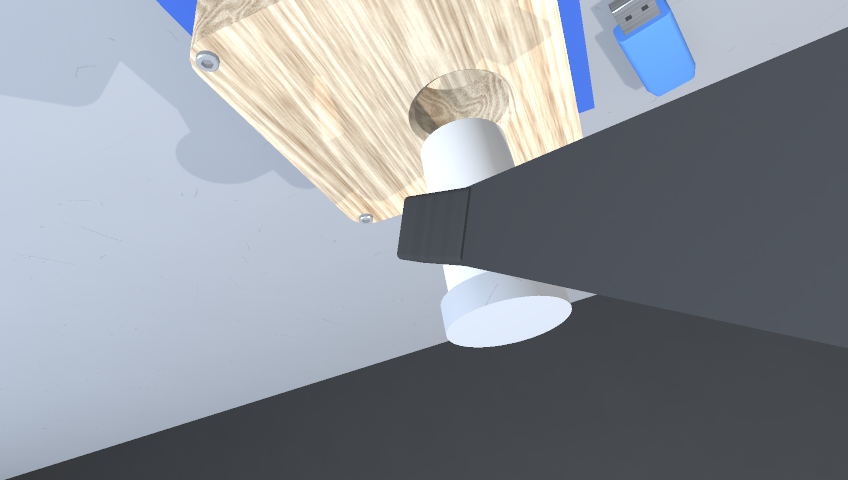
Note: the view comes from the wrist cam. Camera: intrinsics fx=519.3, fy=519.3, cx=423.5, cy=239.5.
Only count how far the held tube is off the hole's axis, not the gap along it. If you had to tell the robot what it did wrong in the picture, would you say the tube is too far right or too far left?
I'd say it's too far left.
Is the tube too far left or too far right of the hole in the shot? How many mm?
Left, 2 mm
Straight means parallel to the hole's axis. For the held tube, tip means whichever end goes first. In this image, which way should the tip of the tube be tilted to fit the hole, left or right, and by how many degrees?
Right, 2 degrees
